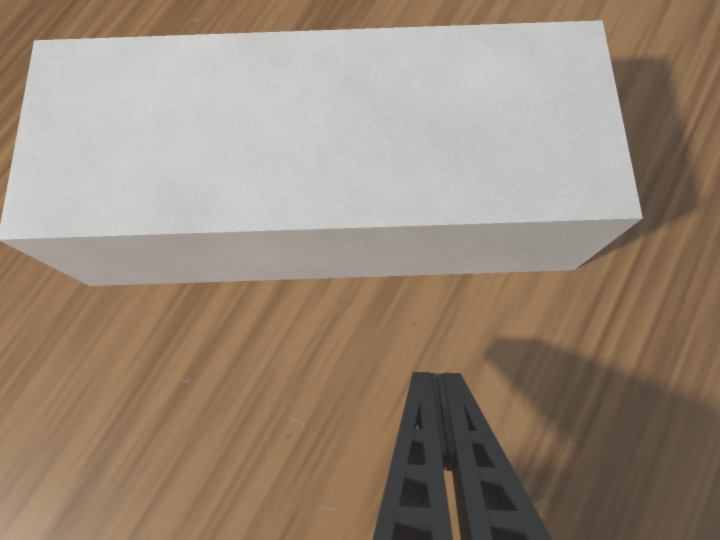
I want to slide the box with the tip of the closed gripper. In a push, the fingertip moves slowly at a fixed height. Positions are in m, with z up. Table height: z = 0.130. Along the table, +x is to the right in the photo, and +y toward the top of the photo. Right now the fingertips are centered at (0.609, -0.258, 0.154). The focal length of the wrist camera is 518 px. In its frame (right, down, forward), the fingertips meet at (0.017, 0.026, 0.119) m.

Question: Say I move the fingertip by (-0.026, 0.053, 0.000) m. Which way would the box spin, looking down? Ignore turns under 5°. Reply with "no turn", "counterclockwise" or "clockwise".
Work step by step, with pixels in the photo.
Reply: The push goes from (435, 381) to (327, 173).
In the photo, it goes mostly up.
The center of mass is at (324, 164). Projected to the push's height, it's at (323, 156).
The push's line passes through the center of mass.
Pushing up, through the center of mass, slides it with almost no turn.
Answer: no turn

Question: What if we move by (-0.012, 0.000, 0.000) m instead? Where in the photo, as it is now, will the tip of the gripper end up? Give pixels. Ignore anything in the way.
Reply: (384, 381)

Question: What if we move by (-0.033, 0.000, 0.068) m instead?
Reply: (199, 327)

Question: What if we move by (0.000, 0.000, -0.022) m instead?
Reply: (425, 388)
